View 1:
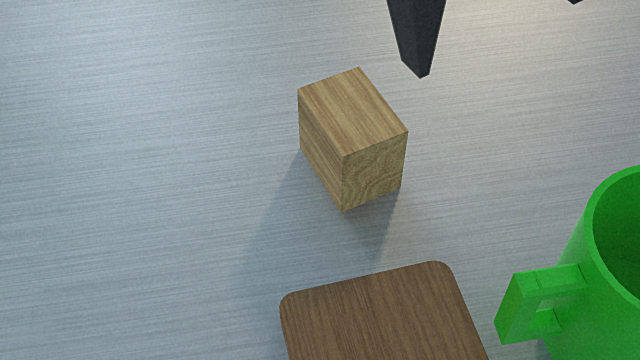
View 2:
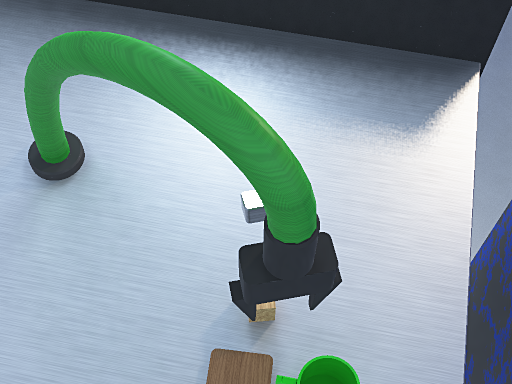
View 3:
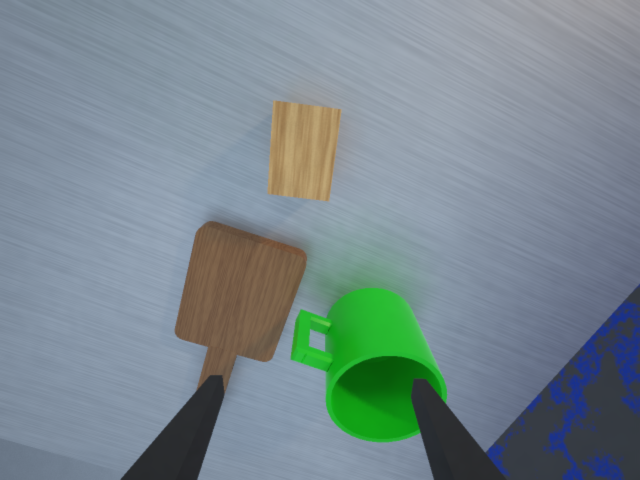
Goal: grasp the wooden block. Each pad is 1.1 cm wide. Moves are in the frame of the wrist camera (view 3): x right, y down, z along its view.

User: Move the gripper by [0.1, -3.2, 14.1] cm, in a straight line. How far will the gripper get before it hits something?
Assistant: About 13.9 cm

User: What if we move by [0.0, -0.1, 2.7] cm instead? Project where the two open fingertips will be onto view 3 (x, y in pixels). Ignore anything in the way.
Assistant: [241, 354] and [394, 356]

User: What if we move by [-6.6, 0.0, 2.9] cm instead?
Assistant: [99, 355] and [251, 358]

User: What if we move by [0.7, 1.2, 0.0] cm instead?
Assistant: [243, 417] and [432, 420]

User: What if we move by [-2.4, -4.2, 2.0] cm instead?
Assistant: [181, 266] and [342, 269]

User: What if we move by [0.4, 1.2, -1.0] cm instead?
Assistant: [226, 433] and [433, 437]

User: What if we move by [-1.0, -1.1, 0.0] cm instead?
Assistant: [197, 353] and [386, 356]

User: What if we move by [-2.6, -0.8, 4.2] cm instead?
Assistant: [196, 330] and [335, 332]
